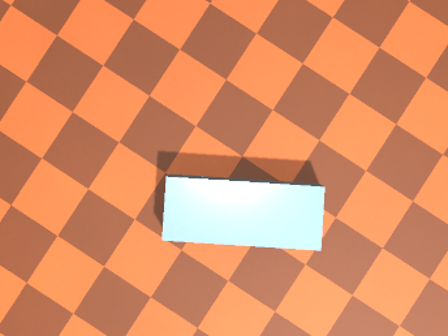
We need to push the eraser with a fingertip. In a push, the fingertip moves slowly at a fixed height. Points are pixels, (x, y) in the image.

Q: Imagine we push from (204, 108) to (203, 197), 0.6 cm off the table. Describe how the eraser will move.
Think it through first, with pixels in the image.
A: In the image, it goes mostly down.
The center of mass is at (243, 211).
The push's line passes left of the center of mass.
Pushing down, left of the center of mass, turns it counterclockwise.
Answer: It slides, and turns counterclockwise by about 25° (seen from above).
